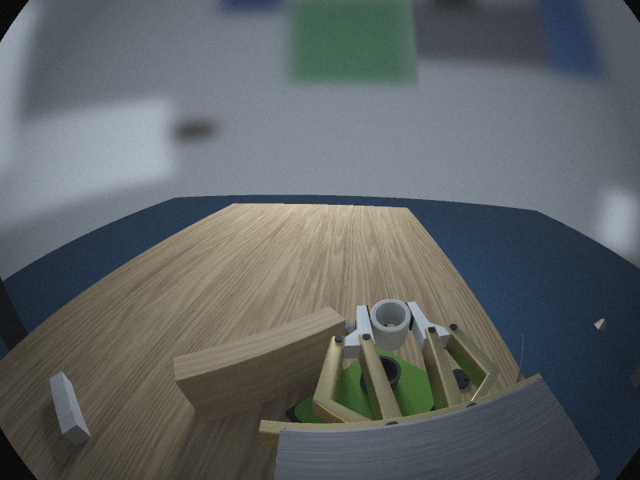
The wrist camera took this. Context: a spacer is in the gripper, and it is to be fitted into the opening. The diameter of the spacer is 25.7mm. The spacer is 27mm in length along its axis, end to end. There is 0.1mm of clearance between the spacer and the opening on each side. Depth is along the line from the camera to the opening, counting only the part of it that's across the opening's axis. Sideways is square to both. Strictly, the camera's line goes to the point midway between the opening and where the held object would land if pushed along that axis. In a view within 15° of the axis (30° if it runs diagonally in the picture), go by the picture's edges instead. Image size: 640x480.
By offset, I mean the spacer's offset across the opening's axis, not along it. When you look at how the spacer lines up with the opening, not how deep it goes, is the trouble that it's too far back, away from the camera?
Yes
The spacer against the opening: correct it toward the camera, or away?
toward the camera
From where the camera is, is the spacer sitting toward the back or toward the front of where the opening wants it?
back
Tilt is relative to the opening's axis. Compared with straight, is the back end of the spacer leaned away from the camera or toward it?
Toward the camera
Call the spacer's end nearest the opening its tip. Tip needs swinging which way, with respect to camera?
Toward the camera.
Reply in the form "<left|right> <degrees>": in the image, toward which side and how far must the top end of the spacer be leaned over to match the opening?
right 3
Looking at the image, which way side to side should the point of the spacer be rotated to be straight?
Left
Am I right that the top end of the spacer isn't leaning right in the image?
Yes
